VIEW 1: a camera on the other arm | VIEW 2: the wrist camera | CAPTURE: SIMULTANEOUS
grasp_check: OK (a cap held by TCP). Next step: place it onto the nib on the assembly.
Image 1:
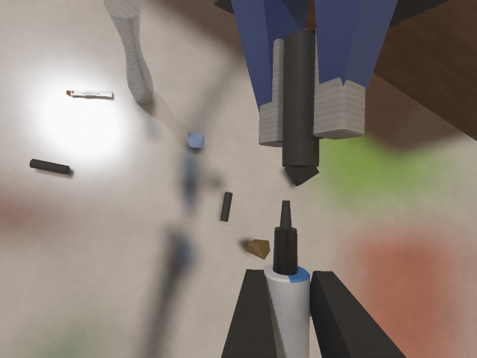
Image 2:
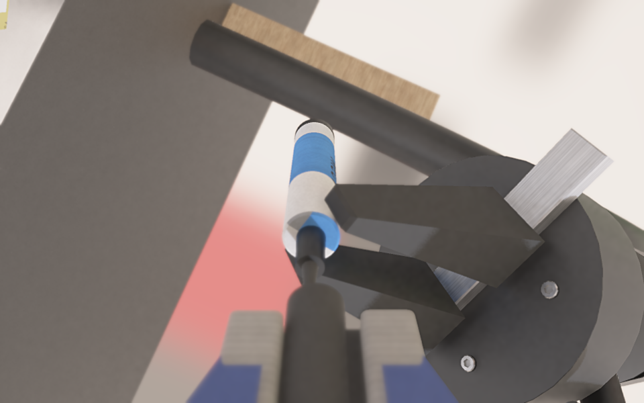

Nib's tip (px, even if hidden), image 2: x=309, y=290
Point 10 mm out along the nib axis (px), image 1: x=286, y=166
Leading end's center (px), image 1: x=300, y=166
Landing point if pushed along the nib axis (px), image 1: x=299, y=200
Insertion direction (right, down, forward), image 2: [0.00, -0.46, 0.89]
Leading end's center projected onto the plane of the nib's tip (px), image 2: x=316, y=273
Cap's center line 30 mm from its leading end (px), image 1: x=301, y=64
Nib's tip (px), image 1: x=286, y=200
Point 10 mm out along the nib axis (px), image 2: x=308, y=323
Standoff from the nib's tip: 9.9 mm
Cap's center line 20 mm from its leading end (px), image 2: x=314, y=392
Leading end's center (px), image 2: x=315, y=305

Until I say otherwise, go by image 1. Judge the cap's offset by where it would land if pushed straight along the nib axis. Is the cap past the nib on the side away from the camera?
Yes

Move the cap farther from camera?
No

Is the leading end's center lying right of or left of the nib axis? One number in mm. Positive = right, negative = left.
+3.8

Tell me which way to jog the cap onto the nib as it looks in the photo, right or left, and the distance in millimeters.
Left, 3.8 millimeters
